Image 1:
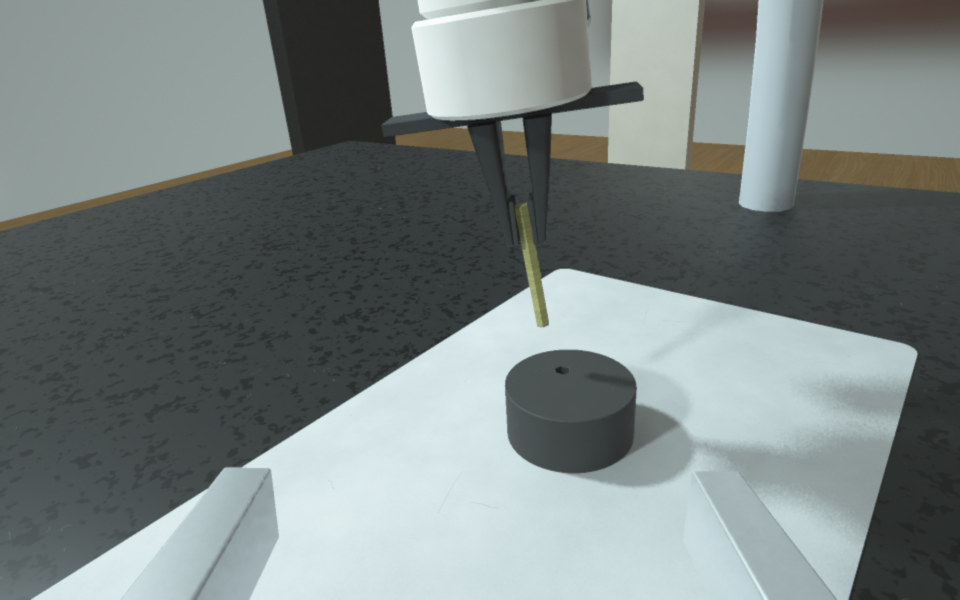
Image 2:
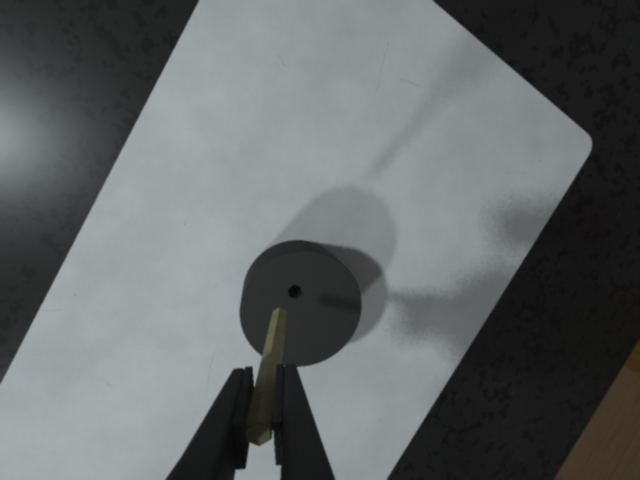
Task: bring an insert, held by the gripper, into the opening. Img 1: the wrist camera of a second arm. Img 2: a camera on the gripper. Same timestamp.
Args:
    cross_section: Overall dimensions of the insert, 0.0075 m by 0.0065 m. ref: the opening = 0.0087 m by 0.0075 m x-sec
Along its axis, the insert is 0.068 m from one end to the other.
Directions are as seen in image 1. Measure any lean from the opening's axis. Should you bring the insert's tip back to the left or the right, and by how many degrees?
The left, 8°
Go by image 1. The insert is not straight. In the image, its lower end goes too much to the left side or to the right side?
right
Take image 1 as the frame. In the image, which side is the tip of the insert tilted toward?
Right
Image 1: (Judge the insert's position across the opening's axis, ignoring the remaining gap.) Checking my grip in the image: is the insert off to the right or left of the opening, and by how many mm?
Left, 10.2 mm
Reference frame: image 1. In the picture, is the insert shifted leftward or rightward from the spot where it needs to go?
It's shifted leftward.
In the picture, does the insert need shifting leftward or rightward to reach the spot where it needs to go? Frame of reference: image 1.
It needs shifting rightward.
